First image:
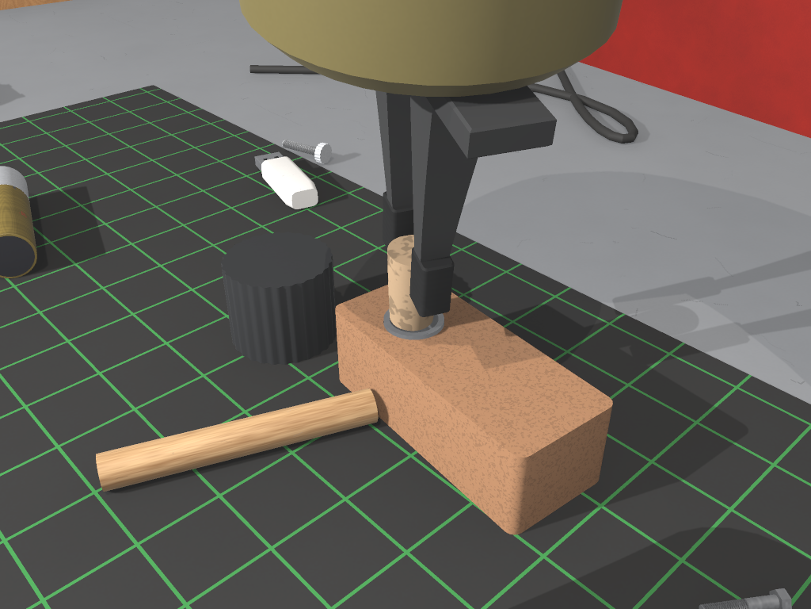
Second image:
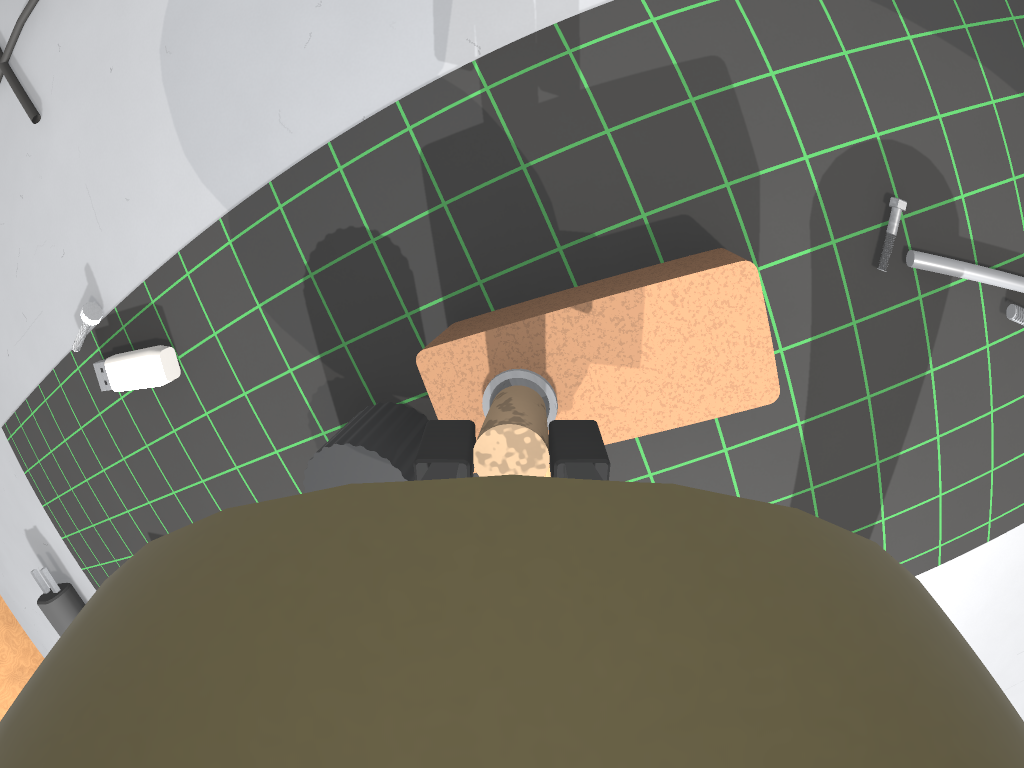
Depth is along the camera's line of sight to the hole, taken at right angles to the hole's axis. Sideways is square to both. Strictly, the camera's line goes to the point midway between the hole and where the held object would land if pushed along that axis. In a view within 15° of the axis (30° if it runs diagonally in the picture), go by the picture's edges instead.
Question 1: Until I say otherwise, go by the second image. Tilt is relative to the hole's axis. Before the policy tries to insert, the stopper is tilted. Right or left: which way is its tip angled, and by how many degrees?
Left, 6 degrees
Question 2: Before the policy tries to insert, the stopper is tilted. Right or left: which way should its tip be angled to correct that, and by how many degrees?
Right, 6 degrees
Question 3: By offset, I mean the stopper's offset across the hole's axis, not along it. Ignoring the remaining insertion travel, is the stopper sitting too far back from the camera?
Yes.
